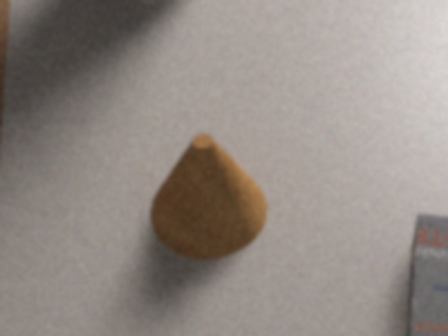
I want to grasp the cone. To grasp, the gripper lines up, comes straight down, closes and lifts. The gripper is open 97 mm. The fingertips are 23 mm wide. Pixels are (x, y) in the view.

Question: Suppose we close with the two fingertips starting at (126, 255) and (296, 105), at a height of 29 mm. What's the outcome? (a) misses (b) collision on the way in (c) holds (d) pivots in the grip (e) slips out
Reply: c
